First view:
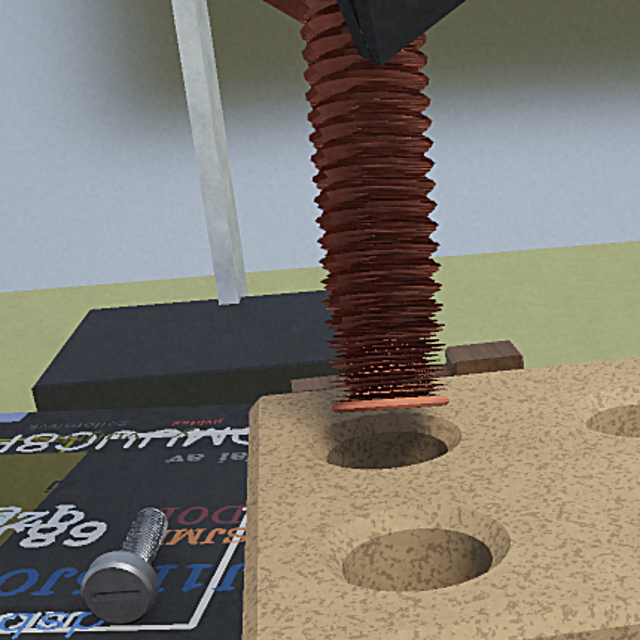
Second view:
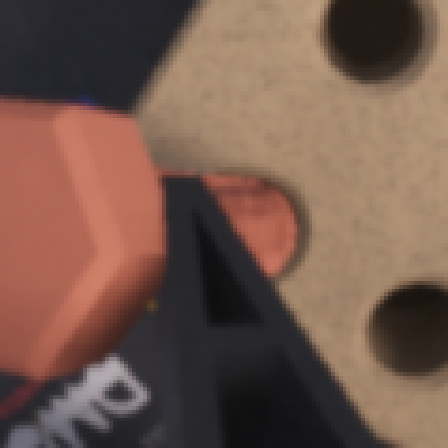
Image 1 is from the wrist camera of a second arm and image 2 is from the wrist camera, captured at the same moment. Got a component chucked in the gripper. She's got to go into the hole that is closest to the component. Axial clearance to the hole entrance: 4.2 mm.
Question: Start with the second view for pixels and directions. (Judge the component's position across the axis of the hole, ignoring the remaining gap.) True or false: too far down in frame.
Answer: False
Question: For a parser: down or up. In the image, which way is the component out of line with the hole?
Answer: up
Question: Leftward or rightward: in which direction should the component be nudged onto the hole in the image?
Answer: Leftward
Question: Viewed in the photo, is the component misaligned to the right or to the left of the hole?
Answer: Right
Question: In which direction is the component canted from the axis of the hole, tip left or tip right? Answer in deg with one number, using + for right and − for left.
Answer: 15
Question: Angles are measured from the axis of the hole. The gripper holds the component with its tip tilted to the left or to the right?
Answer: The tip is tilted to the right.
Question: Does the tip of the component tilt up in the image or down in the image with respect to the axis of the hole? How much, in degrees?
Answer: 12° down
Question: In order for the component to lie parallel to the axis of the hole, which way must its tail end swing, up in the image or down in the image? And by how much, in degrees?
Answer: 12° down
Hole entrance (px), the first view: (385, 439)
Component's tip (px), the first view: (391, 409)
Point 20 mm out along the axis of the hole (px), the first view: (372, 289)
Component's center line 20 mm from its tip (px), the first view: (379, 253)
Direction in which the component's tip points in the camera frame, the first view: [0.07, 0.99, 0.12]
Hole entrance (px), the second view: (246, 229)
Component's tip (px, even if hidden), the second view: (247, 231)
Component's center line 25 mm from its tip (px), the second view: (175, 233)
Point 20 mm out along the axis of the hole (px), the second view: (229, 264)
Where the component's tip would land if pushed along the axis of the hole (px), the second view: (250, 224)
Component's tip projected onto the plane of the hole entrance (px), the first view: (393, 438)
